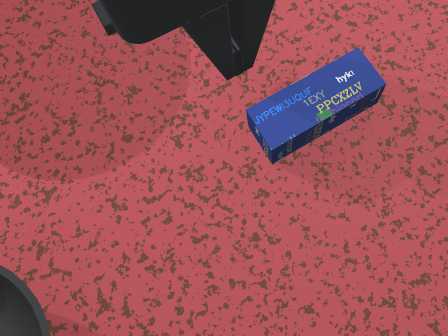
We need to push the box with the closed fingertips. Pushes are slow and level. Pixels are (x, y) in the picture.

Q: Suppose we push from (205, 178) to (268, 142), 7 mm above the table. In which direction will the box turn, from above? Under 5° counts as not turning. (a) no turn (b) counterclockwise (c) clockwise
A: a
